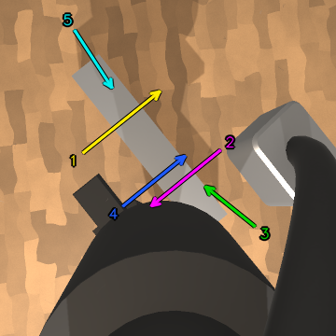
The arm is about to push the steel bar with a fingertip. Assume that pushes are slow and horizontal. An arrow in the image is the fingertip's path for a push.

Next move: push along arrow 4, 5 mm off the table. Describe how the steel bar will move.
It slides, and turns counterclockwise by about 25° (seen from above).
